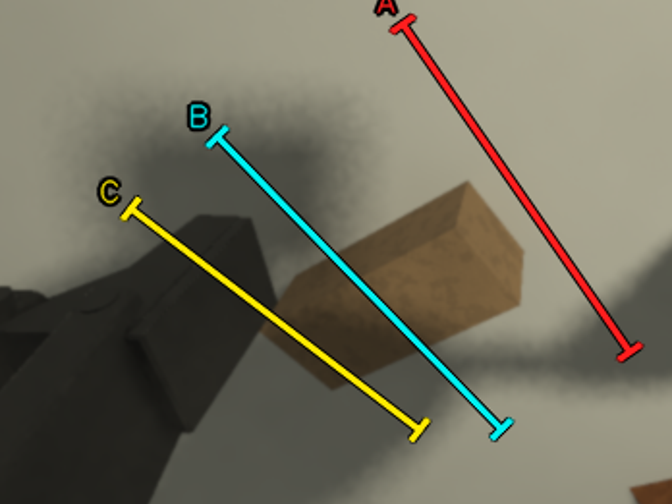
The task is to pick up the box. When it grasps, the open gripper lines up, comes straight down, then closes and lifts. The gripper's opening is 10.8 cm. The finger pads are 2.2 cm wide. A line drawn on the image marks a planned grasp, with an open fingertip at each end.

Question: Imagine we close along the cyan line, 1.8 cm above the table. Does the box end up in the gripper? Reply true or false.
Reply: true
